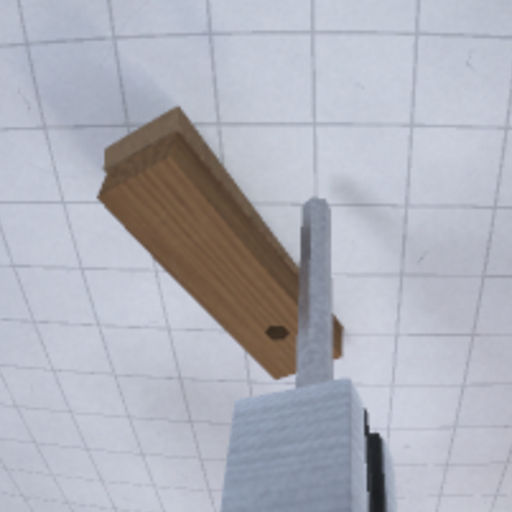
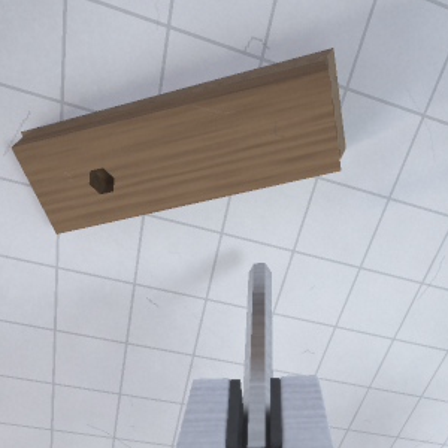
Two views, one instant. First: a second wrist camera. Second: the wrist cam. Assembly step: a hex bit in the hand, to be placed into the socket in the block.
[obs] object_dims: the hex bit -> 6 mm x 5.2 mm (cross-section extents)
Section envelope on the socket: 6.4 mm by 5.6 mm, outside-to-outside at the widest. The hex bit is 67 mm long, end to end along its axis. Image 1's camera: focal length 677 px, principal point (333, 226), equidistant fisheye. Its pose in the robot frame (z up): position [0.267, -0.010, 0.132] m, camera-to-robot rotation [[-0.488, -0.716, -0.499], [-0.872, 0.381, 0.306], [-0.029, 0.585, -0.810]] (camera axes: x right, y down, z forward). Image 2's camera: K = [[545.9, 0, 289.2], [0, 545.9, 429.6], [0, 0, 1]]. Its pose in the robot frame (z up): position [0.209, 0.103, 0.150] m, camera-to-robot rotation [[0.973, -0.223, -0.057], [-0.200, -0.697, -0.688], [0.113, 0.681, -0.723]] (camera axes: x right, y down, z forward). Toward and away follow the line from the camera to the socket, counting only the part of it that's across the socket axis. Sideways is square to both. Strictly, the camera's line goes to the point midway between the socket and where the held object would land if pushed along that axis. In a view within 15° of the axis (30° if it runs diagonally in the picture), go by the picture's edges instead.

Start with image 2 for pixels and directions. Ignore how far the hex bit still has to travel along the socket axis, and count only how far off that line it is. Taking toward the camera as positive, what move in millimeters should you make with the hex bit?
8.7 mm
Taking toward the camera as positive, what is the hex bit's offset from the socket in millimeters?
-8.7 mm
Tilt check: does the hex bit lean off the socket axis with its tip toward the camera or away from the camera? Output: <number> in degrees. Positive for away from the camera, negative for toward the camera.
0
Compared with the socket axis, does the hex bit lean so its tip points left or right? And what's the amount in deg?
0°
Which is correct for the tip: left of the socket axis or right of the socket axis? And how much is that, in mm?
42.1 mm right
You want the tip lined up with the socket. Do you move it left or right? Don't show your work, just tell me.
Left
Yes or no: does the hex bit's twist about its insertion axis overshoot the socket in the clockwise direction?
Yes
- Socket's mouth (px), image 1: (277, 332)
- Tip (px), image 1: (316, 206)
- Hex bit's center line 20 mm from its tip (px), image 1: (315, 274)
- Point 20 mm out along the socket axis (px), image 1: (273, 397)
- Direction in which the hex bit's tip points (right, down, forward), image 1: [-0.01, -0.64, 0.77]
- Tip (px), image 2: (260, 271)
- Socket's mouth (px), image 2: (101, 181)
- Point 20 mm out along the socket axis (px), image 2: (81, 216)
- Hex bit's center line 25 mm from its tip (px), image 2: (259, 324)
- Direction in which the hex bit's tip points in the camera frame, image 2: [-0.03, -0.70, 0.72]
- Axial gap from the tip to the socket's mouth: 2.0 mm
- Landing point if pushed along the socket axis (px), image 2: (260, 268)
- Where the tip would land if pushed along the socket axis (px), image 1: (316, 200)
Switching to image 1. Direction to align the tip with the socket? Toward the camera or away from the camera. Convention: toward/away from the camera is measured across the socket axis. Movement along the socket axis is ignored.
Away
